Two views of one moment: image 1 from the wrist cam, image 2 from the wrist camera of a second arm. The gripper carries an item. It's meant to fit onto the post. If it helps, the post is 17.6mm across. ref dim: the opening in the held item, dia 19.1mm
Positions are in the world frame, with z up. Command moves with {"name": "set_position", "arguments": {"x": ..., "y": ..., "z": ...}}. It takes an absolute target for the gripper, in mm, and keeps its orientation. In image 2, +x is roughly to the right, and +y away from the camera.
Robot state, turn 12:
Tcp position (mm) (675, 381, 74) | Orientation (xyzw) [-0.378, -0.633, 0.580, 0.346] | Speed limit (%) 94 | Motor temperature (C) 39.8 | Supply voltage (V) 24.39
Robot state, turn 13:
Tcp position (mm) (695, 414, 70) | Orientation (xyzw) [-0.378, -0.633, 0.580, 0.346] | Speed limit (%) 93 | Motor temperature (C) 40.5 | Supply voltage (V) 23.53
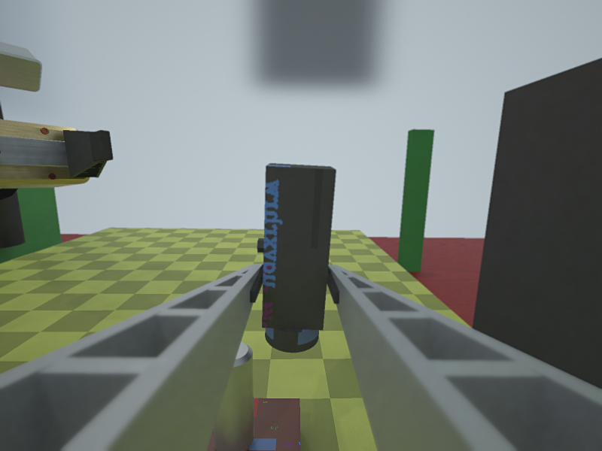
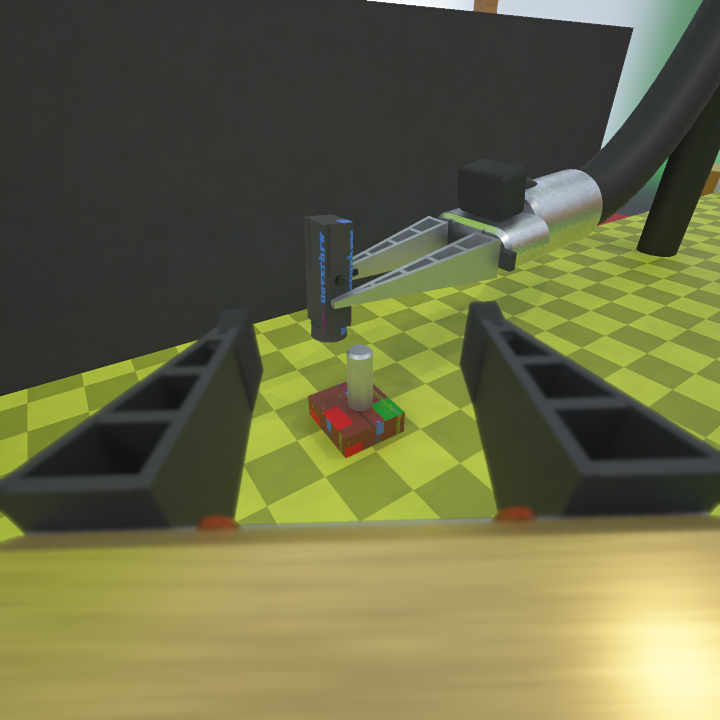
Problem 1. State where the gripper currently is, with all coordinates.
(695, 414, 70)

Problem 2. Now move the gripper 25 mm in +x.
{"name": "set_position", "arguments": {"x": 720, "y": 414, "z": 70}}

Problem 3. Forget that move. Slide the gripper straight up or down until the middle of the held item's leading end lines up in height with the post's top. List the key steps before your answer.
Now at (695, 414, 70)
Move by (0, 0, -2)
x: 695 + 0 = 695
y: 414 + 0 = 414
z: 70 - 2 = 68
So: {"name": "set_position", "arguments": {"x": 695, "y": 414, "z": 68}}
